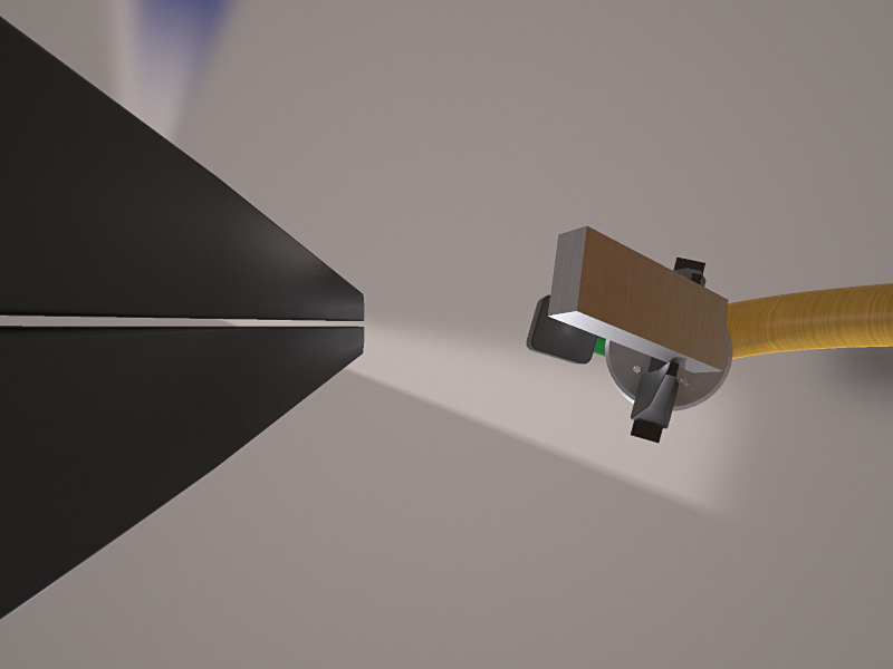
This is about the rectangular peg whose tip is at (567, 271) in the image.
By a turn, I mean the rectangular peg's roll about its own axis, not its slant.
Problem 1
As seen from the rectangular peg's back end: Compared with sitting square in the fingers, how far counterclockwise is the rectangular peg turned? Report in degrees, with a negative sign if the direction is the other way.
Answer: -11.4
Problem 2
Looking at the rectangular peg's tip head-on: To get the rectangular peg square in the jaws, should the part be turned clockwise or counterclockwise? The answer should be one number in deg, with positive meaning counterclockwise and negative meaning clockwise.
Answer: -11.4
